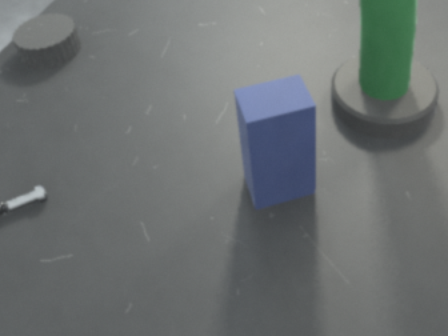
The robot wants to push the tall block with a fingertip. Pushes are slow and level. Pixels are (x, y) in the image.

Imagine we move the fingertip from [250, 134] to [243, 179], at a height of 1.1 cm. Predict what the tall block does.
It slides, and turns counterclockwise by about 15° (seen from above).
